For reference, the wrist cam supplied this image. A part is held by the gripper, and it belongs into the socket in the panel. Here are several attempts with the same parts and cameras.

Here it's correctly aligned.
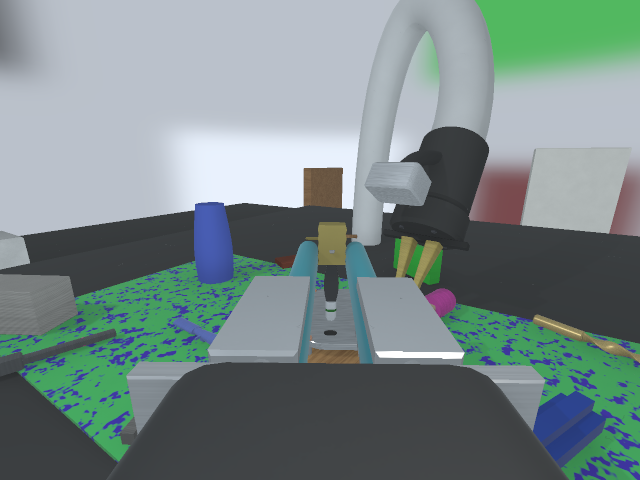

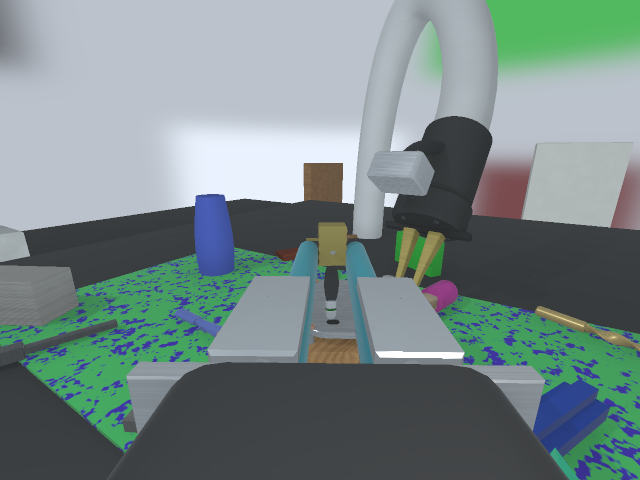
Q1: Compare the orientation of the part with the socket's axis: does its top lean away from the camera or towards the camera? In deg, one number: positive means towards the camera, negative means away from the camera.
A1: +2

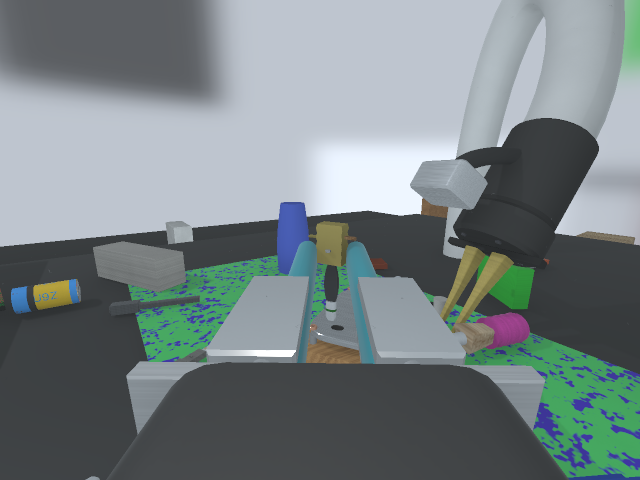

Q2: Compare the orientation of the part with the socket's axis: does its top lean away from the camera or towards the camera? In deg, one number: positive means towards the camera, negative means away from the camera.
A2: +1

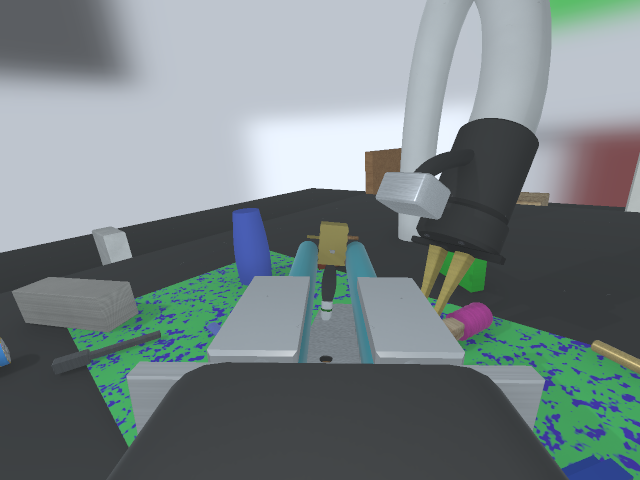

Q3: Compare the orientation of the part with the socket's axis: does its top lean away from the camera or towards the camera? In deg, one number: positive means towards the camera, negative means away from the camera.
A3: -3

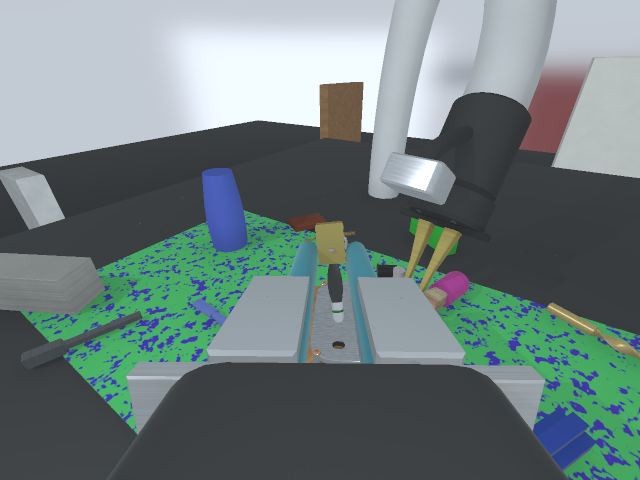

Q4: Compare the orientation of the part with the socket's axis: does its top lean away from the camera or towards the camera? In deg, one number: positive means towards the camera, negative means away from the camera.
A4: -19

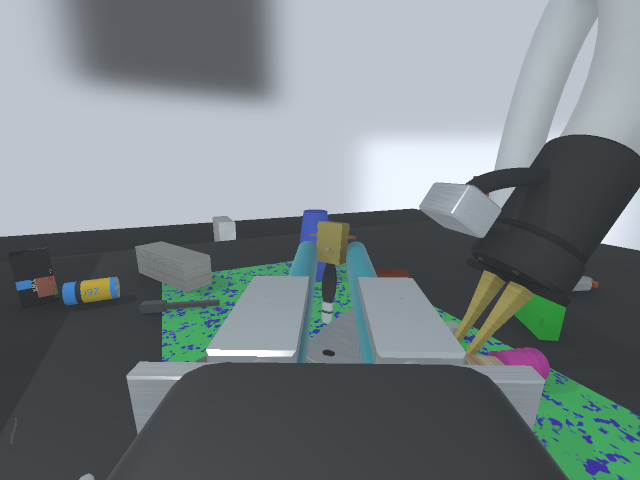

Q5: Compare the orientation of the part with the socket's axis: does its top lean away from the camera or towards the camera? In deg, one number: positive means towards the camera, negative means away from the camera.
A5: -6

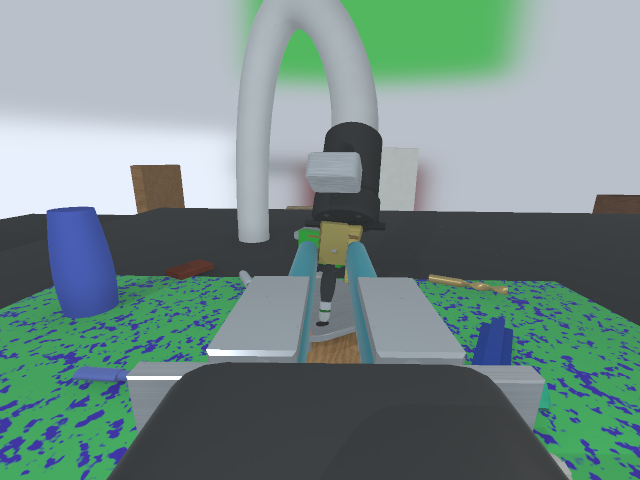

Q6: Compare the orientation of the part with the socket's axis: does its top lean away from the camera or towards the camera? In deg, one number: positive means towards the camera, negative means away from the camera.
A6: -3

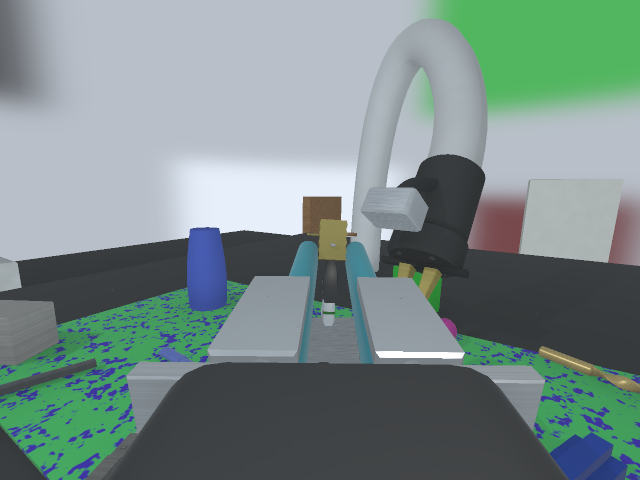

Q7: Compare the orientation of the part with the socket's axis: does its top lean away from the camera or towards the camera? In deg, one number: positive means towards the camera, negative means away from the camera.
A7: -16
